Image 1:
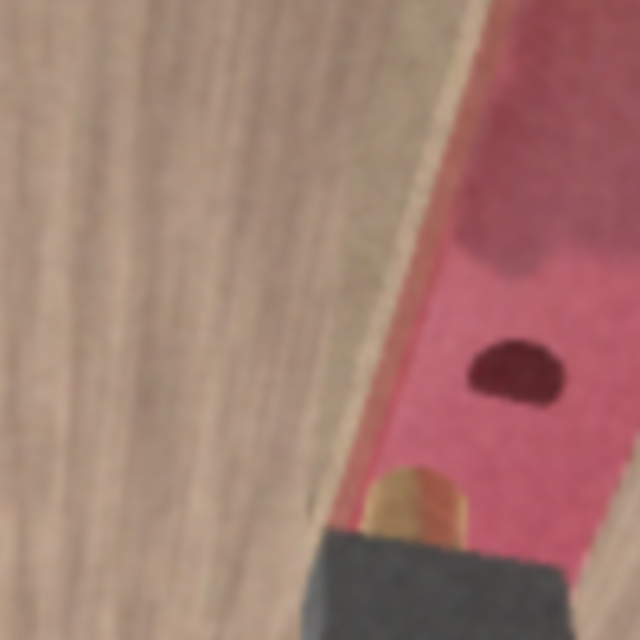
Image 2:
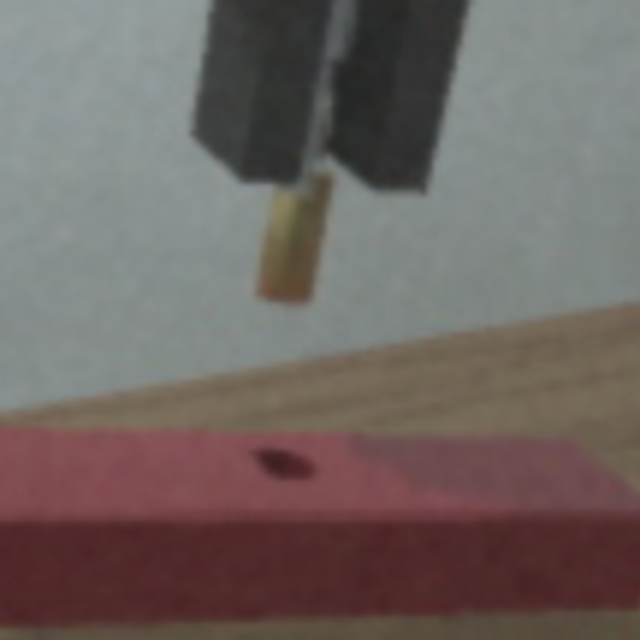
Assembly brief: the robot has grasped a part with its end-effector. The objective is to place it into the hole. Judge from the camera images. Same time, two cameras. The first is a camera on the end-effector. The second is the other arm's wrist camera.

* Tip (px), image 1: [417, 503]
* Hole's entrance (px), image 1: [516, 378]
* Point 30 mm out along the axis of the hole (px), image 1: [528, 611]
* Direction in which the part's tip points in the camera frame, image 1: [0.12, -0.44, 0.89]
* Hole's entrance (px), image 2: [280, 464]
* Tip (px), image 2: [278, 296]
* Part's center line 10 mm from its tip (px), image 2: [291, 221]
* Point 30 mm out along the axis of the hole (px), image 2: [323, 245]
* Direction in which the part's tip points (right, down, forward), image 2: [-0.16, 0.92, 0.35]
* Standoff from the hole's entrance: 19.9 mm
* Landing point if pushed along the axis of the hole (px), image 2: [252, 434]
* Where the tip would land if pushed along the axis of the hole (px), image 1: [421, 359]
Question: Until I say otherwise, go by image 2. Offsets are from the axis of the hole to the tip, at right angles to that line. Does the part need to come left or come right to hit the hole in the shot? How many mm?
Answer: Right, 4.5 mm
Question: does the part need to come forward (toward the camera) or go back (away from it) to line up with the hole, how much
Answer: forward, 8.9 mm
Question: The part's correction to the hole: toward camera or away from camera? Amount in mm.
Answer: Toward camera, 8.9 mm.
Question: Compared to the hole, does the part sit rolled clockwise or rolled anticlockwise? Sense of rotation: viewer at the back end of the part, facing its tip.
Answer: Clockwise
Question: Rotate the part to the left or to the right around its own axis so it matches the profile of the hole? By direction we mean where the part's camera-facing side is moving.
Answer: Right
